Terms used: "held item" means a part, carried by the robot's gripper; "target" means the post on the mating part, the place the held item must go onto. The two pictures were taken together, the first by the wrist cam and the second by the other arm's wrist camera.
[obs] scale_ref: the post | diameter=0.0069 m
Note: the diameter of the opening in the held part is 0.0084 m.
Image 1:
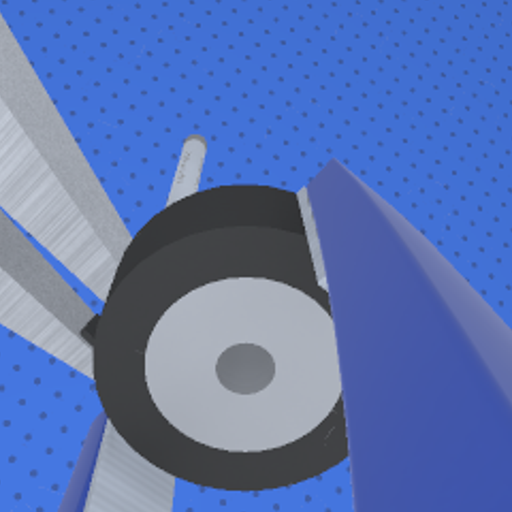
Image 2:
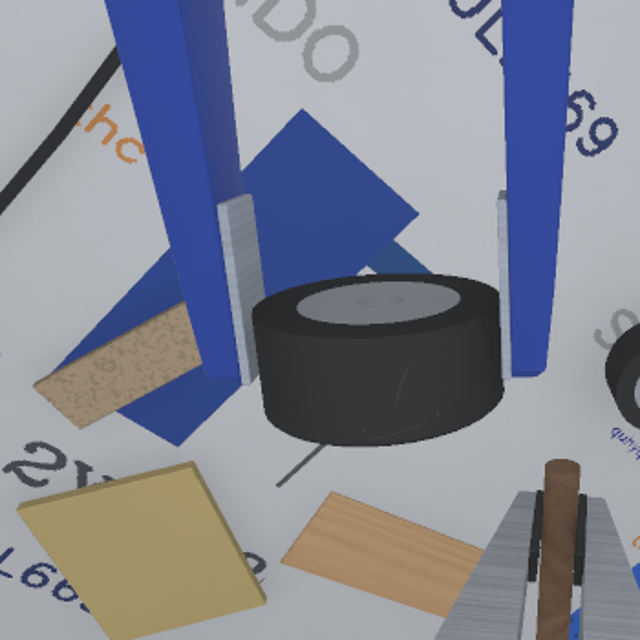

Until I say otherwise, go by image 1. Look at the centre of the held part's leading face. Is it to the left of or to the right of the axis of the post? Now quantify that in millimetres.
16.9 mm right

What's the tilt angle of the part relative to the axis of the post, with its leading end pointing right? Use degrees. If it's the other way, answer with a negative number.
-1.3

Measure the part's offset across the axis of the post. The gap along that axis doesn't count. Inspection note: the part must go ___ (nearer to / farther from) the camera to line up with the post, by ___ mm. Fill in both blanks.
Farther from, 28.5 mm

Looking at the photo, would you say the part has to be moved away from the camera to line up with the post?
Yes

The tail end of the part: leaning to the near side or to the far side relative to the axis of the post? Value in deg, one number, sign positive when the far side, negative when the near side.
-3.2
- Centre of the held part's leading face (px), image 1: (244, 308)
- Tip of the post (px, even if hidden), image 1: (134, 387)
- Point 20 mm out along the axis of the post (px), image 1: (116, 457)
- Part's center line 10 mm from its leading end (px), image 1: (244, 339)
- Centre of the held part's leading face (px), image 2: (387, 397)
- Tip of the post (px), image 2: (562, 466)
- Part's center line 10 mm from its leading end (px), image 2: (383, 346)
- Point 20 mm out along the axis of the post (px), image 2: (568, 368)
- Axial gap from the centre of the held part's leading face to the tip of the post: 12.9 mm
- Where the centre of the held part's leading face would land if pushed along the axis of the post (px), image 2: (388, 460)
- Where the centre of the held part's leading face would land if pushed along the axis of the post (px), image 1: (245, 272)
